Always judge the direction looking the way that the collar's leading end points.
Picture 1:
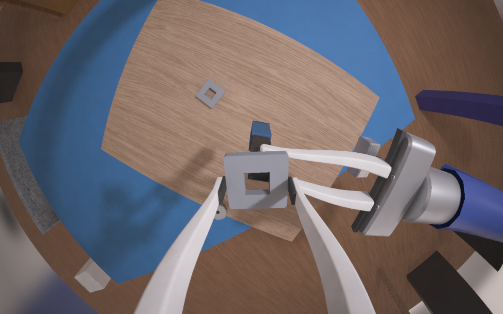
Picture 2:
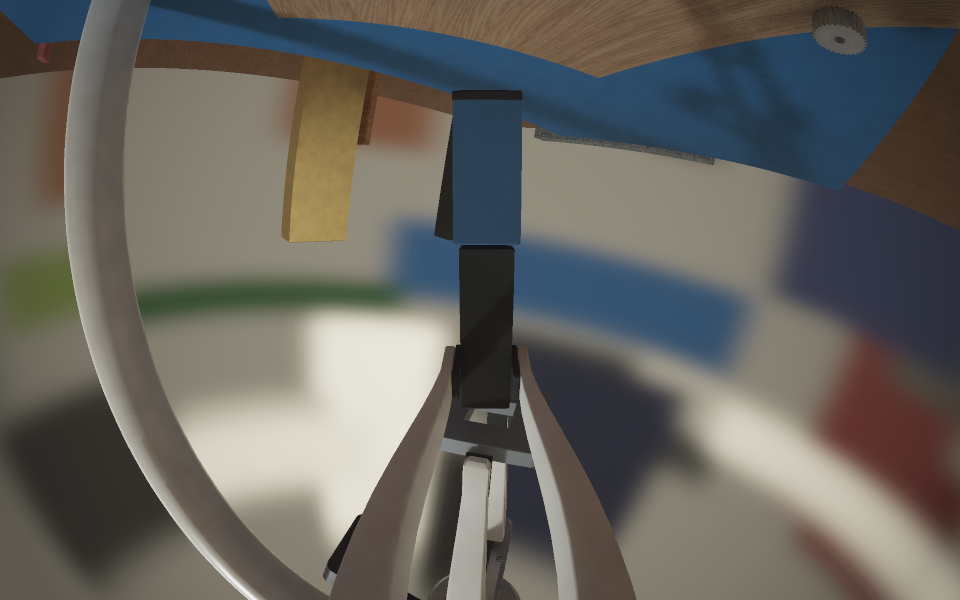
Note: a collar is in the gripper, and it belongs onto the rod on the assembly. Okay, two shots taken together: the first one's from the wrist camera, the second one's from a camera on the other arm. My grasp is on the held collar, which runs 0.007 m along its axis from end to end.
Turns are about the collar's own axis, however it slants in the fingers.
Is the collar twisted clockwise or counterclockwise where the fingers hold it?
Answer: Counterclockwise
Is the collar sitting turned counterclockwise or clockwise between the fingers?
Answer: Counterclockwise
